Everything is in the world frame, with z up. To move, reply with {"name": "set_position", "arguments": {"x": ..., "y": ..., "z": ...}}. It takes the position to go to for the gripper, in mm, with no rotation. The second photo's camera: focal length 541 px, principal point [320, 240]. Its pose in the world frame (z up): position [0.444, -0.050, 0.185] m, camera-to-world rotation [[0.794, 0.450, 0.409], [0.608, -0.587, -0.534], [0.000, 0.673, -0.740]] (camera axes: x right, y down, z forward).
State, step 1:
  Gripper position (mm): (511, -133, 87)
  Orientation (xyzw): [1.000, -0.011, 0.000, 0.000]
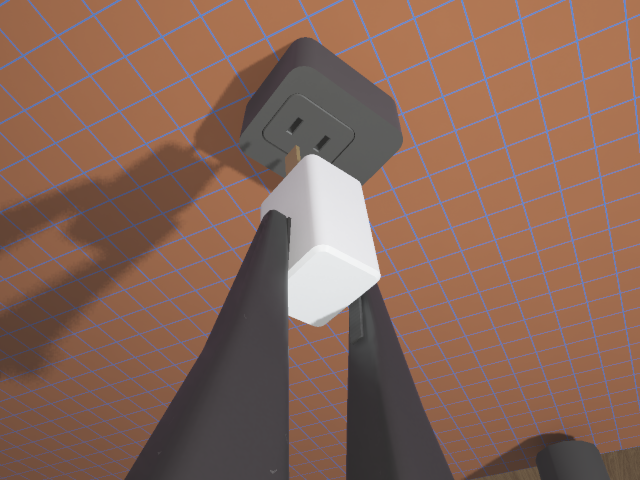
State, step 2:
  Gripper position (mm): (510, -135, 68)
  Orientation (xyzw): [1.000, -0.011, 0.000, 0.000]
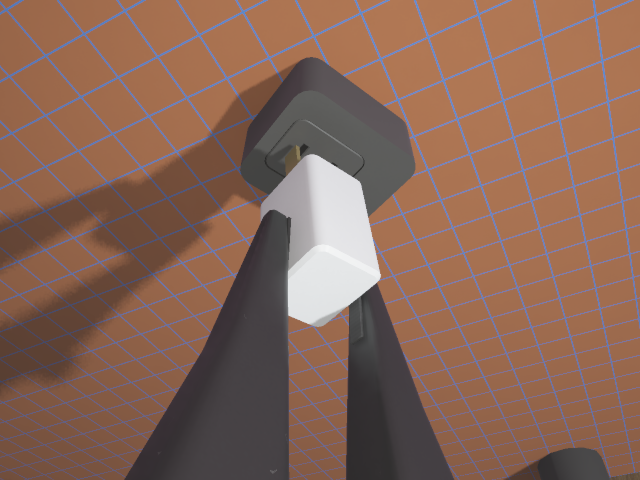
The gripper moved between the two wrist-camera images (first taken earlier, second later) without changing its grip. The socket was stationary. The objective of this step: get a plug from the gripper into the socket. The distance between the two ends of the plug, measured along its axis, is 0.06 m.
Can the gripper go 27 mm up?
{"name": "set_position", "arguments": {"x": 510, "y": -135, "z": 95}}
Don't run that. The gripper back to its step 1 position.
{"name": "set_position", "arguments": {"x": 511, "y": -133, "z": 87}}
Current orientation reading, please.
[1.000, -0.011, 0.000, 0.000]
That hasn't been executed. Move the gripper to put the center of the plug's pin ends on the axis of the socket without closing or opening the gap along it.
{"name": "set_position", "arguments": {"x": 513, "y": -135, "z": 68}}
